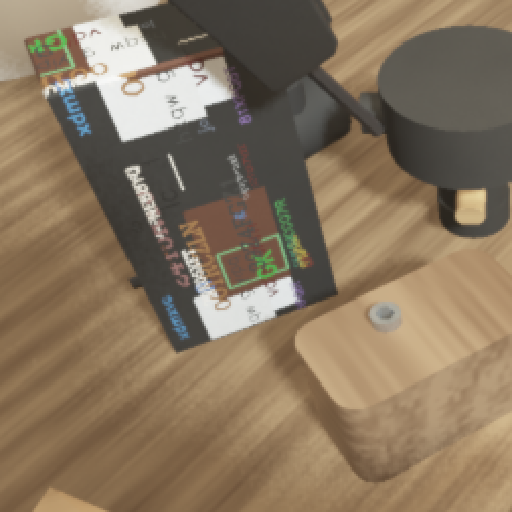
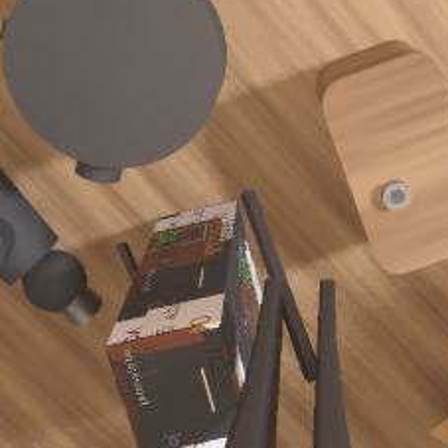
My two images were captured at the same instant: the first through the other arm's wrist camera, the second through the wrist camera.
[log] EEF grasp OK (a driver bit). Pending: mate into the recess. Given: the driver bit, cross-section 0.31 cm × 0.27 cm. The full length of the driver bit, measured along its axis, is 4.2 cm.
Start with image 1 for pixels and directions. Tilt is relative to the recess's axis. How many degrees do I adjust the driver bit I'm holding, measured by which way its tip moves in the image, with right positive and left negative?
-26.7°

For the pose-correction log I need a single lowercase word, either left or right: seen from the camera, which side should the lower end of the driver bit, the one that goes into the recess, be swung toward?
left

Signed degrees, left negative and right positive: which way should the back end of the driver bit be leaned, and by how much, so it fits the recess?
+26.7°

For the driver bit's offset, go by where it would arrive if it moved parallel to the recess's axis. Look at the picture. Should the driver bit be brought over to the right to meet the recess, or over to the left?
left

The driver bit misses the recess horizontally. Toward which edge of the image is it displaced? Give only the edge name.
right

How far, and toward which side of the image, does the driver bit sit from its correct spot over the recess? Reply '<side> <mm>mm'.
right 5.3mm

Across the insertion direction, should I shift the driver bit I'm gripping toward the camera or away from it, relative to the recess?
I should shift it toward the camera.

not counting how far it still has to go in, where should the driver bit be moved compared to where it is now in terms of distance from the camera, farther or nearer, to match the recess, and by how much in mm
nearer, 33.3 mm

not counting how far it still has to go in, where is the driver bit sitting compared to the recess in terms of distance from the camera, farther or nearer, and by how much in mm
farther, 33.3 mm

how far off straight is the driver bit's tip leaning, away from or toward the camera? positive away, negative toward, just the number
+18.9°

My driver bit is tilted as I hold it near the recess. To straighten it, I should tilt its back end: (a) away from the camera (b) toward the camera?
a
